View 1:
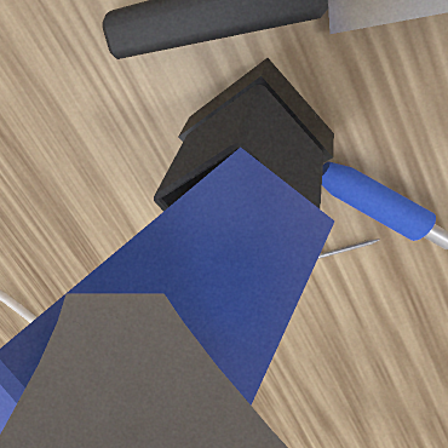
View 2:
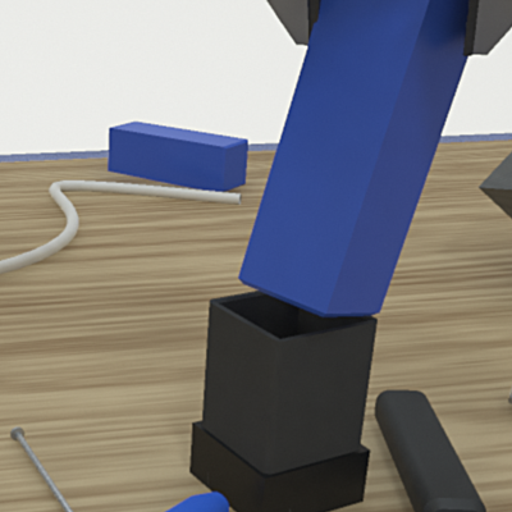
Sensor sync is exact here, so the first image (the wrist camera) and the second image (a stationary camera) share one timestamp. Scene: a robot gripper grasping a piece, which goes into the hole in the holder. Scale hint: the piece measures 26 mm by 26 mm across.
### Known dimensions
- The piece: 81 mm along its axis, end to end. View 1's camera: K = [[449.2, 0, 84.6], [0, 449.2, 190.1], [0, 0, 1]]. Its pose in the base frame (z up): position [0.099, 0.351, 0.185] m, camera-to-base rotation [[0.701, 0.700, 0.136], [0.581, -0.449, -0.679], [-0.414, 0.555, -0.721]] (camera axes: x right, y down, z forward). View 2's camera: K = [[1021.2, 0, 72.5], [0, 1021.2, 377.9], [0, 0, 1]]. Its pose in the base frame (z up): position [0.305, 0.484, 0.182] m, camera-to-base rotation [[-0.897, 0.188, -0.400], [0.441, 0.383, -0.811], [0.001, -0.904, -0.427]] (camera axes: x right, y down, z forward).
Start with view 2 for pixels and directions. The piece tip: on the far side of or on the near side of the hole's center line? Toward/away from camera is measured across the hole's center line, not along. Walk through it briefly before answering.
View 2: tip at [307, 299], hole at [291, 310]
View 1: tip at [252, 216], hole at [230, 212]
Let g be the gap along the axis, d the offset away from view 2's camera, and s the offset to the right in view 2
s ≈ 3.7 mm
In view 2 it looks 2.8 mm out along the axis: 0.93 g + 0.36 d = 2.8
In view 1 it looks 5.3 mm across the axis (right is positive): -0.98 d - 0.22 s = 5.3
Solving: g = 5.4 mm, d = -6.2 mm
So: Near side
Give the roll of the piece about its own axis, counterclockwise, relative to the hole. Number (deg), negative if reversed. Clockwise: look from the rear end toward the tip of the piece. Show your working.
Across its tip, its midline runs from [269, 284] to [348, 316]
Matched to the hole, that would run from [278, 285] to [338, 315]
So it's rolled about 17° counterclockwise
So: +17
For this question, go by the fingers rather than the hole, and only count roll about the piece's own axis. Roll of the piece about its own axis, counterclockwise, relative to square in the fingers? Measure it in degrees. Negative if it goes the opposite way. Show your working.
Across its tip, its midline runs from [269, 284] to [348, 316]
Square in the fingers, that would run from [262, 285] to [354, 314]
So it's rolled about 21° clockwise
So: -21
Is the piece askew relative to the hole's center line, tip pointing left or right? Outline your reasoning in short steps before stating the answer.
Tip at [307, 299]
50 mm back along its center line: [373, 97]
If it were straight, that would be at [329, 93]
The difference has a component of 45.1 px right
At about 4.48 px/mm, that's 45.1 / 4.48 = 10.1 mm
Its rear end leans asin(10.1 / 50) = 12° that way, so its tip points left
So: Left
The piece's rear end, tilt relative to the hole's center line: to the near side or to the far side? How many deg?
Far side, 10°
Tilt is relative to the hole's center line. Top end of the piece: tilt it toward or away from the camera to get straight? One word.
toward
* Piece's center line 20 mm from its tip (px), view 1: [223, 253]
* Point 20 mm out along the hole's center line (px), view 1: [215, 263]
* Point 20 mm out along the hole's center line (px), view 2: [299, 234]
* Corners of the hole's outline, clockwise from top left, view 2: [217, 301], [301, 285], [369, 319], [280, 337]
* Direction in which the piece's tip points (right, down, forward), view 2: [-0.24, 0.92, 0.30]
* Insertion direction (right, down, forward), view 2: [0.00, 0.90, 0.43]
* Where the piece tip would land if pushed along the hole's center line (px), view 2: [305, 320]
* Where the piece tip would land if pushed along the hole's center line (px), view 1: [255, 204]
